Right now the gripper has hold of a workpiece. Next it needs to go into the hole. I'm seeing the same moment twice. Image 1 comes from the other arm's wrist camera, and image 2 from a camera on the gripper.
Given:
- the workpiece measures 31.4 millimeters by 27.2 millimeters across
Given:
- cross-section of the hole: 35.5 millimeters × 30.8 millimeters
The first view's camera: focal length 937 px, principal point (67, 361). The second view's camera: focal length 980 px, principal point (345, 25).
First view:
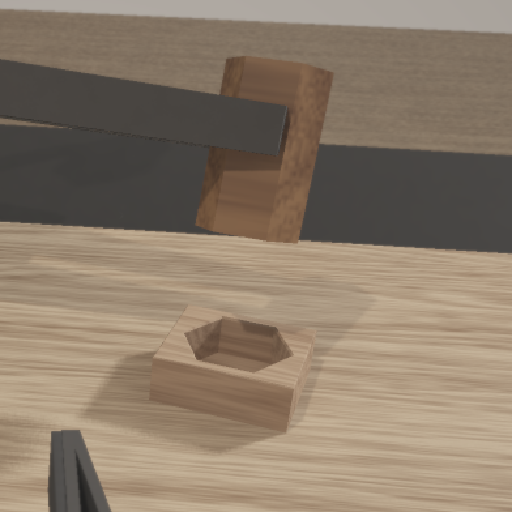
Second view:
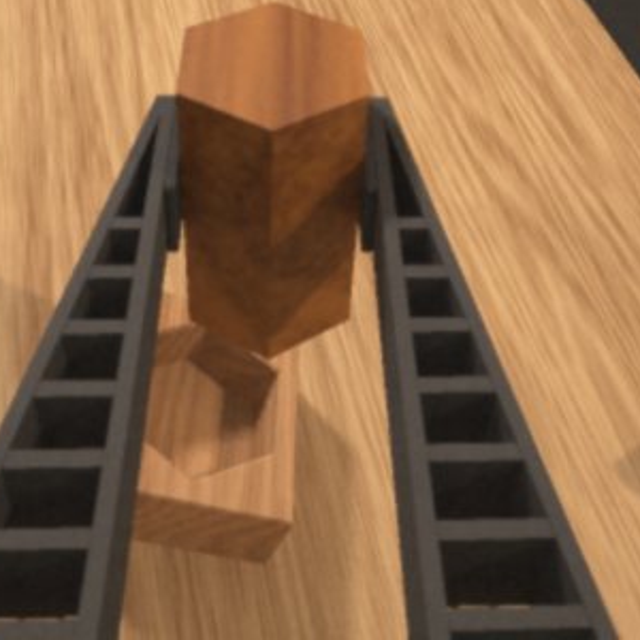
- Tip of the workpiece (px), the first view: (245, 234)
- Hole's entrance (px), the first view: (237, 342)
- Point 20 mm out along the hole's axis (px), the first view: (244, 287)
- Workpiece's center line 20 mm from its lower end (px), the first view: (259, 167)
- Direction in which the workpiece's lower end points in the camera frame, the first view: [-0.15, 0.96, 0.23]
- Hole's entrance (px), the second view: (204, 393)
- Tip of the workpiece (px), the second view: (270, 283)
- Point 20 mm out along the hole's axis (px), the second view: (236, 334)
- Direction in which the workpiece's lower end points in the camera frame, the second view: [-0.05, 0.82, 0.57]
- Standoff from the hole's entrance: 38 mm
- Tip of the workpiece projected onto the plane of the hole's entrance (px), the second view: (205, 401)
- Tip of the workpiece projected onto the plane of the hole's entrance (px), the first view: (232, 342)

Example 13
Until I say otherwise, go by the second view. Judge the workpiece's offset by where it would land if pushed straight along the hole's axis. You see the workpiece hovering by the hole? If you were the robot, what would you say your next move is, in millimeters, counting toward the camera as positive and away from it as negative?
-1 mm

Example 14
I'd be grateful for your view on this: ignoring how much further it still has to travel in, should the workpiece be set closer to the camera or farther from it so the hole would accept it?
farther

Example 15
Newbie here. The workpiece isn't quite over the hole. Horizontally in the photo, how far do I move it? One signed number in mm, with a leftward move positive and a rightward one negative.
+1 mm

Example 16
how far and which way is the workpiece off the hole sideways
1 mm right

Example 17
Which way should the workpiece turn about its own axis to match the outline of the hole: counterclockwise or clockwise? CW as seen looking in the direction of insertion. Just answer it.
Clockwise

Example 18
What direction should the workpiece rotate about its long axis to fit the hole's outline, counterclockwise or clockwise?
Clockwise

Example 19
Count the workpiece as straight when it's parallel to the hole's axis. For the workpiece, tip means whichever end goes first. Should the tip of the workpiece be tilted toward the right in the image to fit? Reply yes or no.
no
